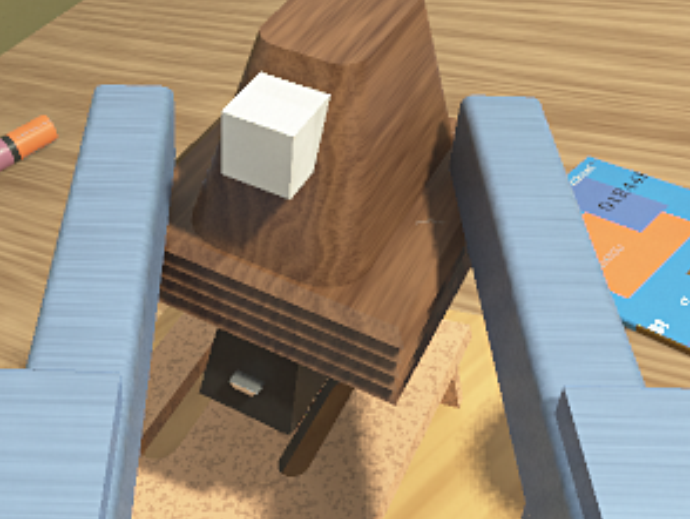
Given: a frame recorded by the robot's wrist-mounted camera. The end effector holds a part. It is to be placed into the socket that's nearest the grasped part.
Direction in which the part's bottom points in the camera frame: [-0.02, 0.80, 0.60]
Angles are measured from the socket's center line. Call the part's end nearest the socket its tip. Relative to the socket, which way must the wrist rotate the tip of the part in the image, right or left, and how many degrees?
Right, 13 degrees
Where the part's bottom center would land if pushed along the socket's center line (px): (319, 419)
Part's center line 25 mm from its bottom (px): (318, 299)
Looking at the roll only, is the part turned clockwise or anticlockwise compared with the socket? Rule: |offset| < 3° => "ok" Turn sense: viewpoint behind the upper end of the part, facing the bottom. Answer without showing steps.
ok
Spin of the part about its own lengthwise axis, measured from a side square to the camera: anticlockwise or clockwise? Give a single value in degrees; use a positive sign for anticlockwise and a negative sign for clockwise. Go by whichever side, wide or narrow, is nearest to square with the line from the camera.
-22
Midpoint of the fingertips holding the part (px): (314, 127)
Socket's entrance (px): (319, 419)
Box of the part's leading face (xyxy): [270, 337, 348, 436]
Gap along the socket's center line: 10.5 mm
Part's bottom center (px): (310, 384)
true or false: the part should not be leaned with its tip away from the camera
true
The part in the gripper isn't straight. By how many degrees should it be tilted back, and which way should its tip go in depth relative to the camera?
8°, tip toward the camera
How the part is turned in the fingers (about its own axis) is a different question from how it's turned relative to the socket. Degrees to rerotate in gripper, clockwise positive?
-28°
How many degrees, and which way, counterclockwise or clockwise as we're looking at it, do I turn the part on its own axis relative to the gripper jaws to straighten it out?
28 degrees counterclockwise
